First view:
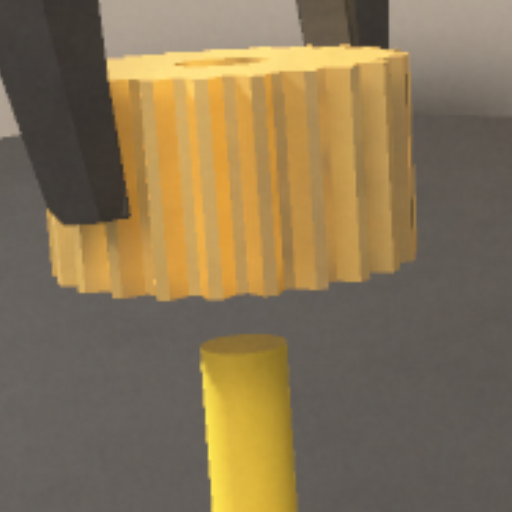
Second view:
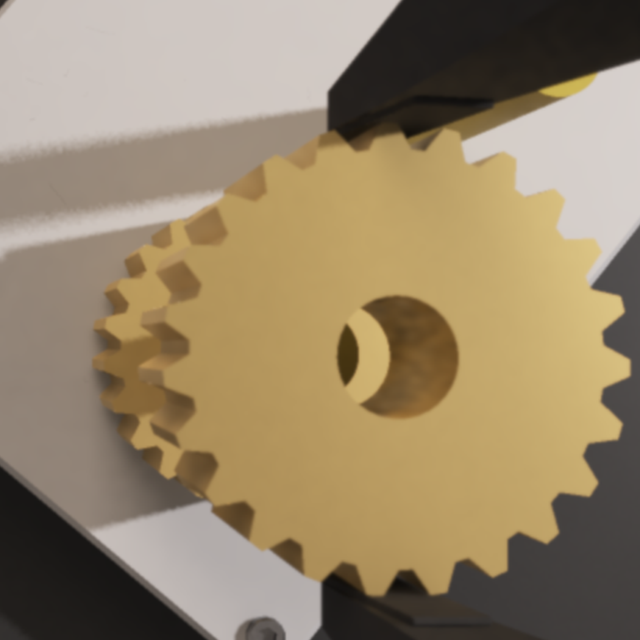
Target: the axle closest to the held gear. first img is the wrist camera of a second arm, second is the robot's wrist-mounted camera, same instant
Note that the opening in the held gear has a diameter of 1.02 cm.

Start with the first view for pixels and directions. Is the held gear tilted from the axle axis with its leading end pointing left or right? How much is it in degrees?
Left, 0.1°
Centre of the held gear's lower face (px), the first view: x=236, y=260
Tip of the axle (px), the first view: x=243, y=343
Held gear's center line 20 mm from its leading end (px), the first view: x=223, y=72
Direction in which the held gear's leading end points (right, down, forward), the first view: [0.05, 0.97, 0.23]
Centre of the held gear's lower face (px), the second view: x=337, y=355
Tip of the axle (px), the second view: x=314, y=354
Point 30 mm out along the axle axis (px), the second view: x=396, y=357
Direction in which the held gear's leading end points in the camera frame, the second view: [-0.05, 0.07, 1.00]
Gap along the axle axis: 9.1 mm
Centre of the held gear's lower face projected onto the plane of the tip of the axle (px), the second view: x=316, y=354
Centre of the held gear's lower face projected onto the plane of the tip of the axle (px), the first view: x=242, y=343
